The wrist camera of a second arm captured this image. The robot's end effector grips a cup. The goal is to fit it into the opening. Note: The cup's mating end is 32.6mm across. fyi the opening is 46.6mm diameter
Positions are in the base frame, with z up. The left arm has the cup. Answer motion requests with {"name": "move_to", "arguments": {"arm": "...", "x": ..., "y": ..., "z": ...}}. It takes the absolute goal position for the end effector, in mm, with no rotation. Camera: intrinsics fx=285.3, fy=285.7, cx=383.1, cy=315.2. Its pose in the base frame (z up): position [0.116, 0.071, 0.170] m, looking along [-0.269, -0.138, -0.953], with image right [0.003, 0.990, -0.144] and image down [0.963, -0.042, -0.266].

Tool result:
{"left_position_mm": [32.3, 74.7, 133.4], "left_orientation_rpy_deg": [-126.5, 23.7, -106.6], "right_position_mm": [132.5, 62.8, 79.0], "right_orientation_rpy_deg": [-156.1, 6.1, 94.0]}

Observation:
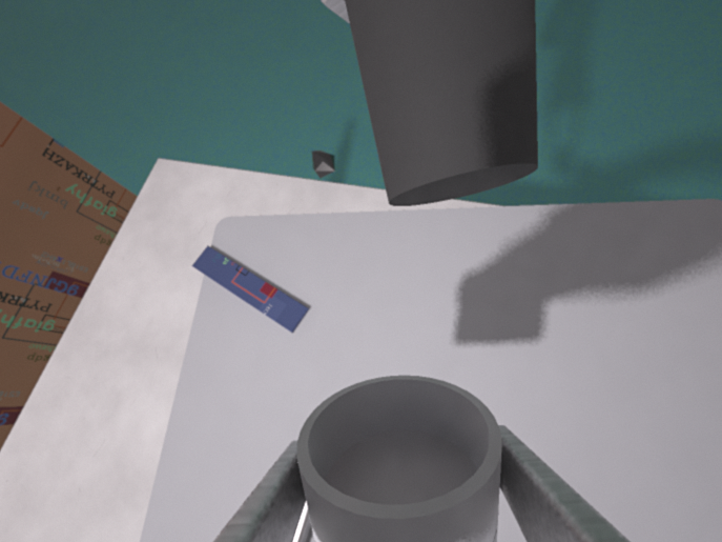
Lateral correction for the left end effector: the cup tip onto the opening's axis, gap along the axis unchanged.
{"name": "move_to", "arguments": {"arm": "left", "x": 37.3, "y": 57.3, "z": 141.0}}
